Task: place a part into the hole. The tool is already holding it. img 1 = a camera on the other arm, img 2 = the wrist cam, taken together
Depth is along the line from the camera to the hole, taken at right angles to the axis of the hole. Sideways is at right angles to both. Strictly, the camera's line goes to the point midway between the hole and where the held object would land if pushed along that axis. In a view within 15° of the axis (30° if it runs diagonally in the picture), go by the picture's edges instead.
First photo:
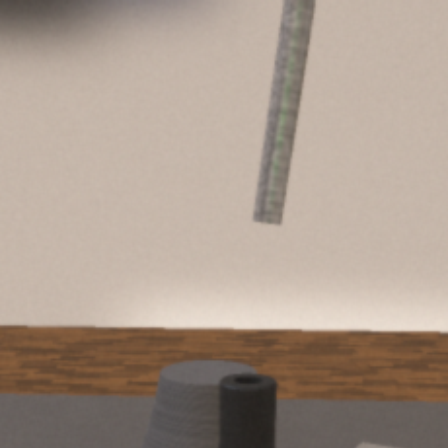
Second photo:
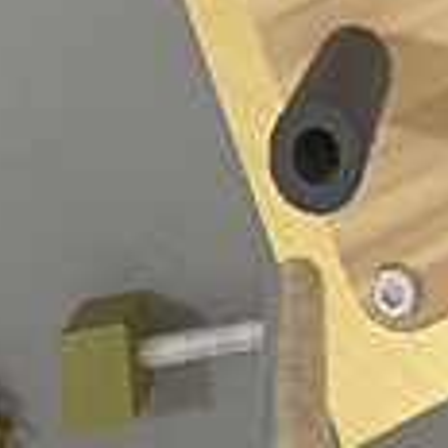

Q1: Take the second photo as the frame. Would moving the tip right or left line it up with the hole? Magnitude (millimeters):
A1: Left, 3.0 mm
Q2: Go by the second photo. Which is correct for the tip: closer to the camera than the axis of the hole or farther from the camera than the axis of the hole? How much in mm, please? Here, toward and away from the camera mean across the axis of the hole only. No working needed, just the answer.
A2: Farther, 0.8 mm
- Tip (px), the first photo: (266, 223)
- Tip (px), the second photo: (296, 292)
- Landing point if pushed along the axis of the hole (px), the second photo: (337, 179)
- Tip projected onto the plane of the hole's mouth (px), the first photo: (262, 382)
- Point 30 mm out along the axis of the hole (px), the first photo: (251, 208)
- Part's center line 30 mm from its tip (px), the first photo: (295, 26)
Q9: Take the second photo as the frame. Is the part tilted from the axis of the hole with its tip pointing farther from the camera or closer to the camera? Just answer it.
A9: Farther
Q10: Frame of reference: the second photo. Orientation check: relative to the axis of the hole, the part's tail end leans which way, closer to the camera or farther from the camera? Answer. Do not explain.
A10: Closer
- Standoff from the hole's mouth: 27.8 mm
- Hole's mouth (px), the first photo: (248, 380)
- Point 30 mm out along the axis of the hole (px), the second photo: (265, 273)
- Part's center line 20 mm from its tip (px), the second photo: (292, 401)
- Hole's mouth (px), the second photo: (316, 156)
